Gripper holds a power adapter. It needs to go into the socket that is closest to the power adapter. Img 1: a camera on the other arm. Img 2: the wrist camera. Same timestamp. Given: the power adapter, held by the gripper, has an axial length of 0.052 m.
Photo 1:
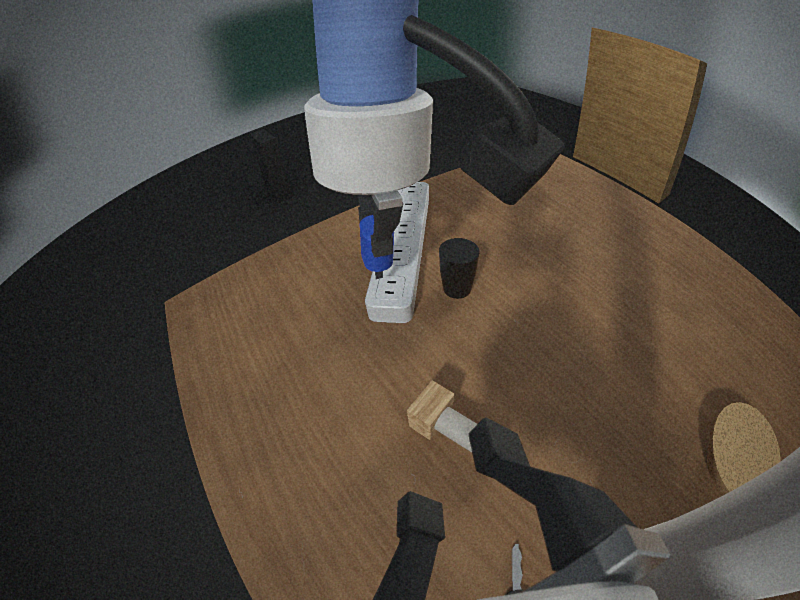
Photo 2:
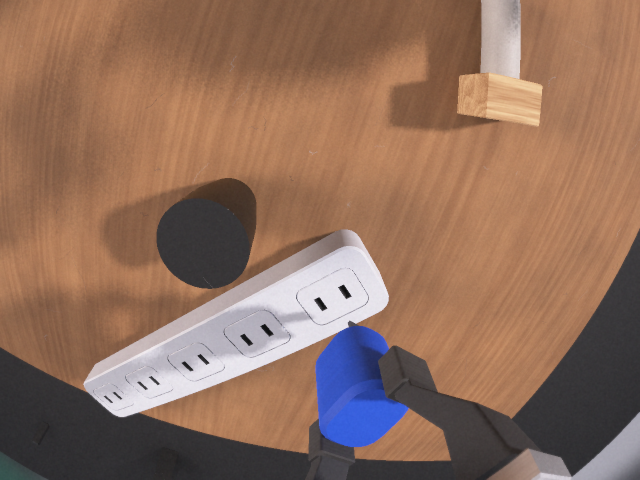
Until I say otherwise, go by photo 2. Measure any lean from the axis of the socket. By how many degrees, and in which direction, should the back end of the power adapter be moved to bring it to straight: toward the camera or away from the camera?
9°, away from the camera

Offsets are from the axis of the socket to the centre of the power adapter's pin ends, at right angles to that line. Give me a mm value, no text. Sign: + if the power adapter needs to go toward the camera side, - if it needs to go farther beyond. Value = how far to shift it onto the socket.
9.3

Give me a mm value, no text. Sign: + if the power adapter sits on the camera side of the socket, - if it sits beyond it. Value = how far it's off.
-9.3

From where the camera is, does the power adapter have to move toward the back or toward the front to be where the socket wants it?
front

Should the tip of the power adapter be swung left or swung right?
It should be swung right.

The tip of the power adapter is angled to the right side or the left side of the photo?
It is angled to the left side.

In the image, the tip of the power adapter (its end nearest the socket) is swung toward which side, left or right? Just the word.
left

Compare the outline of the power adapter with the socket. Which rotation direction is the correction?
Clockwise

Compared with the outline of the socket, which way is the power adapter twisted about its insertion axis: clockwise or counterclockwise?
It's twisted counterclockwise.

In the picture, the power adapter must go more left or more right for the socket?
More left
